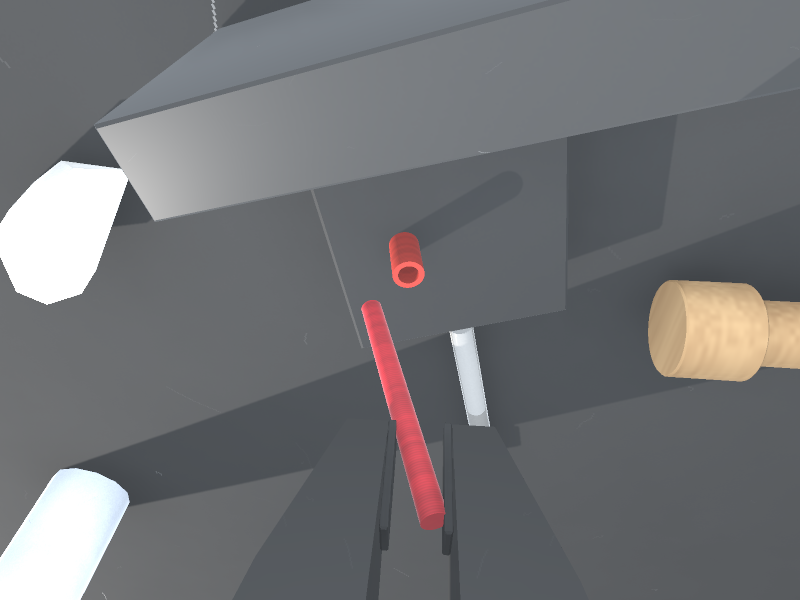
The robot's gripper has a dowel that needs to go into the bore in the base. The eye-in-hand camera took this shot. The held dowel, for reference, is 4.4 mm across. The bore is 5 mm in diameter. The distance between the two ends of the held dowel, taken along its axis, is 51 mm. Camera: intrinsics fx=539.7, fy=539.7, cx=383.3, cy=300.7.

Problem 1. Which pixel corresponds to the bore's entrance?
(408,274)
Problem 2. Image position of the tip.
(371,307)
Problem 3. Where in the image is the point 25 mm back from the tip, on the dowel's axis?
(396,391)
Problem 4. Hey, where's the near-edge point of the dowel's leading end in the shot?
(370,300)
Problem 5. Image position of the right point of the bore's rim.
(419,273)
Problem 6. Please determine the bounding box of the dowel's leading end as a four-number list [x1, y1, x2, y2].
[361, 299, 381, 315]
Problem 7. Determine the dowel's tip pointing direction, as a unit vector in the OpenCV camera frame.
[-0.20, -0.60, 0.77]
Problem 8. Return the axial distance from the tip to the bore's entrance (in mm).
11.7 mm
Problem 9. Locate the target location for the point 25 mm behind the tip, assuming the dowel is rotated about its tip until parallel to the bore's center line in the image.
(376,394)
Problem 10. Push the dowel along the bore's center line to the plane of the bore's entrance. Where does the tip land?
(369,276)
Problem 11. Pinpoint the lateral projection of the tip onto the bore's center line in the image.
(413,306)
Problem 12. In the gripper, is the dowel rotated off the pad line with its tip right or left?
left
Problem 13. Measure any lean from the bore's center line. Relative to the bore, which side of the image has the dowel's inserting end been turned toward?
Left
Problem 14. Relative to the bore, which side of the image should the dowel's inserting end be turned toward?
Right
